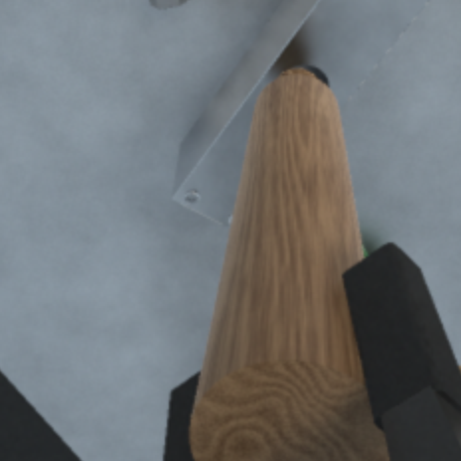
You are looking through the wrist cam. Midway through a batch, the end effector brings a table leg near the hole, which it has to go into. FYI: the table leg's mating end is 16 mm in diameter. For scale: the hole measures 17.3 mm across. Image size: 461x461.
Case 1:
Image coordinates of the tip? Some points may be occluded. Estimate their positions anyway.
[297, 91]
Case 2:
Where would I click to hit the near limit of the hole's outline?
[298, 65]
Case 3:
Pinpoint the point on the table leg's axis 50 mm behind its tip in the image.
[295, 161]
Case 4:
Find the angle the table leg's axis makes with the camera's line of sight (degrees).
19°
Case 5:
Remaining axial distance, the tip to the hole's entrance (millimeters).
11.4 mm
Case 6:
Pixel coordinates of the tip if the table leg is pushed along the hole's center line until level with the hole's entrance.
[293, 75]
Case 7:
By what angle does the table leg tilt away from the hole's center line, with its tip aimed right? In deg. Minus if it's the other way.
4
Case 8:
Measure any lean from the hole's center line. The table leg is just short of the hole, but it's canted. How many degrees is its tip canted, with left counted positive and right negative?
-4°
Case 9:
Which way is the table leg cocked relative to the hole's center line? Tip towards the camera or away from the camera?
away
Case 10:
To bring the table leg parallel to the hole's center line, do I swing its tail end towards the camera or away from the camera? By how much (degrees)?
away, 9°
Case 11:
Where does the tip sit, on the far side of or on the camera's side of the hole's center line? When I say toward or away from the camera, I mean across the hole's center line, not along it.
camera's side
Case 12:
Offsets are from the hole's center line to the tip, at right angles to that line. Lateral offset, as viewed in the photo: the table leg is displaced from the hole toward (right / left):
Left
